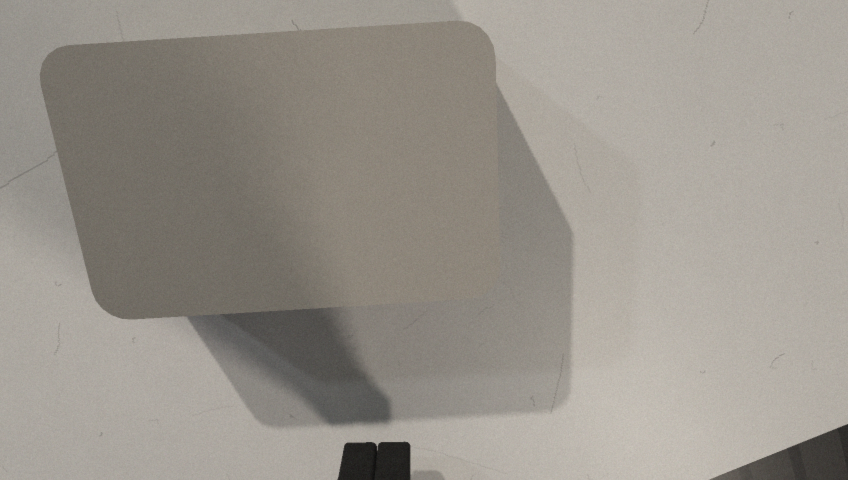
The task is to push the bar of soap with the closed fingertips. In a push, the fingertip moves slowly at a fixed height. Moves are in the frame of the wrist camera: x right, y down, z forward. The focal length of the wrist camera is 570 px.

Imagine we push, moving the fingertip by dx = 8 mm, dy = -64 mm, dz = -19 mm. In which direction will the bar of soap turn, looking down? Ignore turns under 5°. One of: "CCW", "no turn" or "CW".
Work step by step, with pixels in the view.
The push goes from (377, 455) to (408, 178).
In the view, it goes mostly up.
The center of mass is at (295, 169).
The push's line passes right of the center of mass.
Pushing up, right of the center of mass, turns it counterclockwise.
Answer: CCW
